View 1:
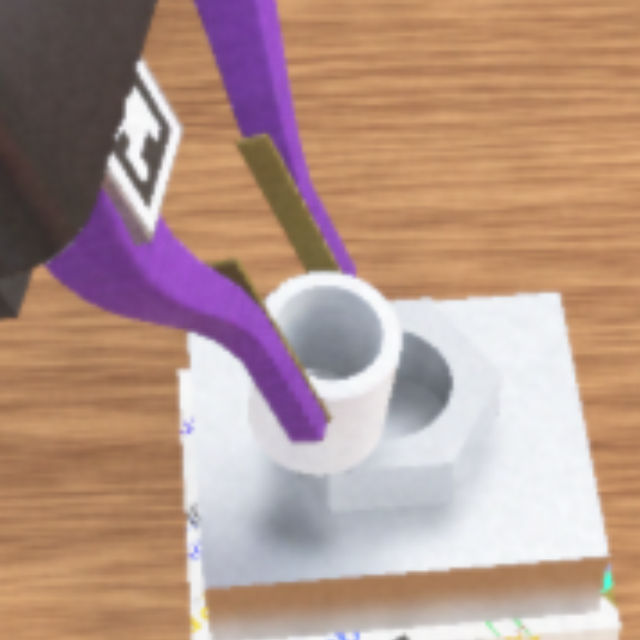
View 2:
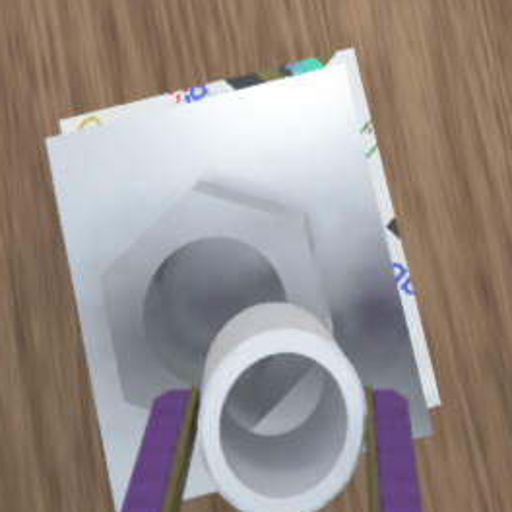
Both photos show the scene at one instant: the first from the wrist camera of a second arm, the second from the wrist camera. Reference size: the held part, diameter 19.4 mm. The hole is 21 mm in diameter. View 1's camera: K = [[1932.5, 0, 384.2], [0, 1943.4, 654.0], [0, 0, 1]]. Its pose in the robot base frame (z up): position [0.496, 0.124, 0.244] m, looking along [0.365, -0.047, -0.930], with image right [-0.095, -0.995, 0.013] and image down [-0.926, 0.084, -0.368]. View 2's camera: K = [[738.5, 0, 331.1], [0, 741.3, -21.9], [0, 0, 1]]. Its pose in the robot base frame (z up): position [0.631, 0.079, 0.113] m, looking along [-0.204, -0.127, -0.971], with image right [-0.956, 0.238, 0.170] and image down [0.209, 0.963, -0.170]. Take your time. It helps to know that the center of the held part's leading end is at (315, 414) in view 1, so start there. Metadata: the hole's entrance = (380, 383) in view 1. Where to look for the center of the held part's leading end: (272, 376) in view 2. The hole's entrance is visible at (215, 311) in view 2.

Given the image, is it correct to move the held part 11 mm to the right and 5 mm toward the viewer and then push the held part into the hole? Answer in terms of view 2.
No. That move goes the wrong way. Tilt the held part's back end 5° to the left and 10° away from the viewer, pivoting on its leading end. Move the held part 11 mm to the left and 5 mm toward the viewer. Then guide it straight in.
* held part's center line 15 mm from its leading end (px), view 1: (324, 358)
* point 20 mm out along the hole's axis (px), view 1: (379, 288)
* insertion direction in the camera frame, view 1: [0.00, 0.52, 0.85]
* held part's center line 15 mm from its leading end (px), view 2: (280, 406)
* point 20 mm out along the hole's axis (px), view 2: (188, 365)
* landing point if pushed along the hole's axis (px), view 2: (273, 370)
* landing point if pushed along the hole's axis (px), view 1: (316, 423)
